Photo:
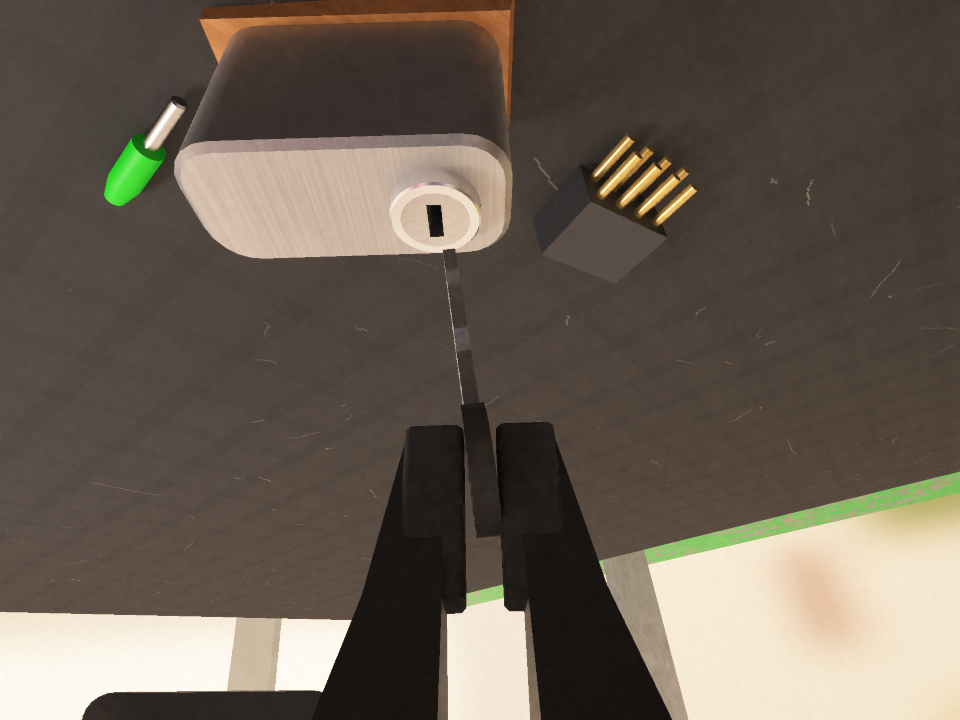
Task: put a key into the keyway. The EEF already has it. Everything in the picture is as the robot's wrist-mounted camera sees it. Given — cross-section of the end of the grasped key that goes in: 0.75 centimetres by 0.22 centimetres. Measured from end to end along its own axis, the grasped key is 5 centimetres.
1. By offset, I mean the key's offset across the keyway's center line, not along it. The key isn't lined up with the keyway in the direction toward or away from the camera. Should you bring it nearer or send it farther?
Farther
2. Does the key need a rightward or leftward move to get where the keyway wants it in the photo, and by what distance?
Leftward, 2.7 mm
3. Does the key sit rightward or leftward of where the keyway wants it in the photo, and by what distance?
Rightward, 2.7 mm
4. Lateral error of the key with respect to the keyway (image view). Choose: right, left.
Right
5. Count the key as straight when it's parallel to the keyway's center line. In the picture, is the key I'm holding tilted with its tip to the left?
Yes
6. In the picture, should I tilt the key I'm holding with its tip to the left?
No
